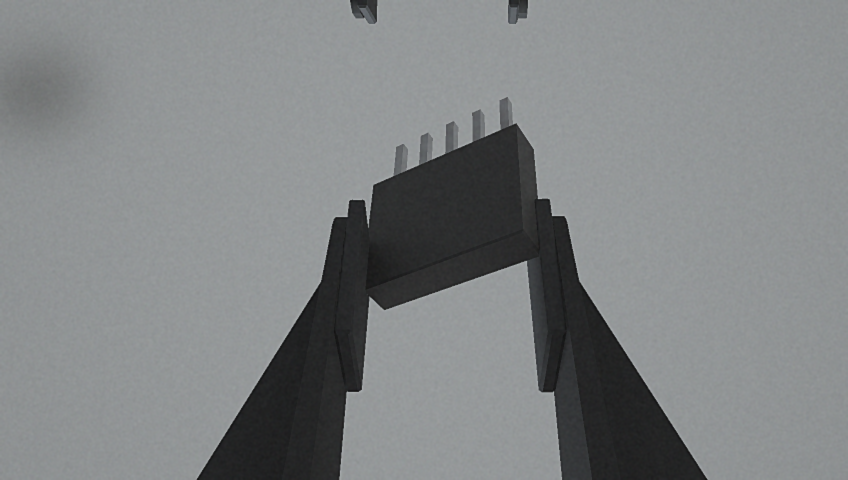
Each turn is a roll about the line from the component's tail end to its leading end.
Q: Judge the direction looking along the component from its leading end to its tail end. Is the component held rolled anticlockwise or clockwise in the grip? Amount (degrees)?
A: Clockwise, 30°
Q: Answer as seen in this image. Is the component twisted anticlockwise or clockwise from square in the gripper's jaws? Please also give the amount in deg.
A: Anticlockwise, 30°
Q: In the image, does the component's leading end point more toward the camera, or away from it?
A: Away
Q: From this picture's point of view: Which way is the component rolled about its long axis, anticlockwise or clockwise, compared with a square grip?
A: Anticlockwise
